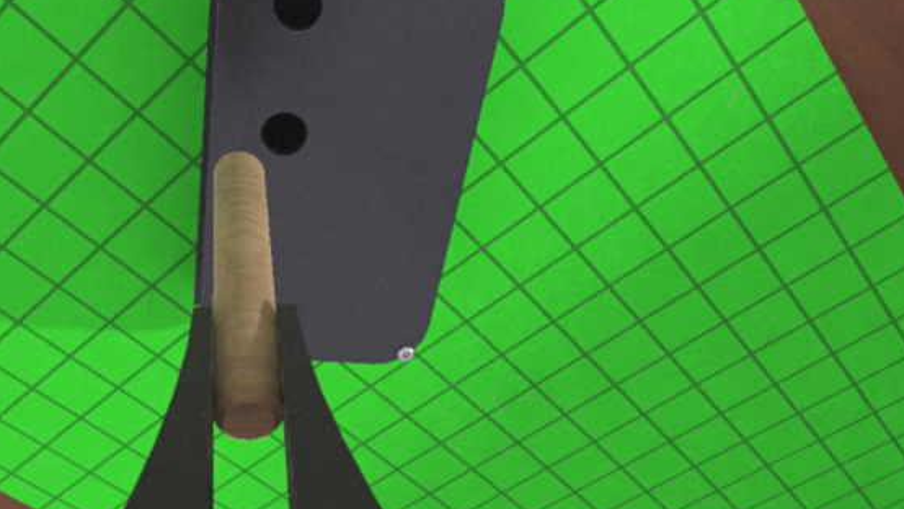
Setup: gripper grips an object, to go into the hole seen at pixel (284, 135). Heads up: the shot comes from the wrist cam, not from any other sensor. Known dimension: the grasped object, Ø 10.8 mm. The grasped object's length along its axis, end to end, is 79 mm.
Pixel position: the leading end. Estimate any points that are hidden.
(239, 171)
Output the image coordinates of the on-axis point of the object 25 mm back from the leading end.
(241, 232)
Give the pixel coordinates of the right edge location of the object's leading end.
(256, 170)
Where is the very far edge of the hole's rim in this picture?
(285, 156)
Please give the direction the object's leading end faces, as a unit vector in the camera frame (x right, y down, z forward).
[-0.06, -0.65, 0.76]
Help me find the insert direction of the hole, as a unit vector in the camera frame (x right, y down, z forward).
[-0.05, -0.61, 0.79]
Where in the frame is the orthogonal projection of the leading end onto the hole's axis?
(293, 201)
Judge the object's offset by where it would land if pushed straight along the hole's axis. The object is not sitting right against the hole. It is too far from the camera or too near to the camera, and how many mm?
Too near to the camera, by 8 mm.
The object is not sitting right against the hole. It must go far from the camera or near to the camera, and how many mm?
Far from the camera, by 8 mm.
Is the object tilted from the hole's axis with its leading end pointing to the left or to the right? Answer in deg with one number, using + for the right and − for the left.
-0.1
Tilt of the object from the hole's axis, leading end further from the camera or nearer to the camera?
nearer
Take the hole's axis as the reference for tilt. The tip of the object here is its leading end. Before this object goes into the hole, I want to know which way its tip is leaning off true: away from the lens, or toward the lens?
Toward the lens
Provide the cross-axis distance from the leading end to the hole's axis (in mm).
14
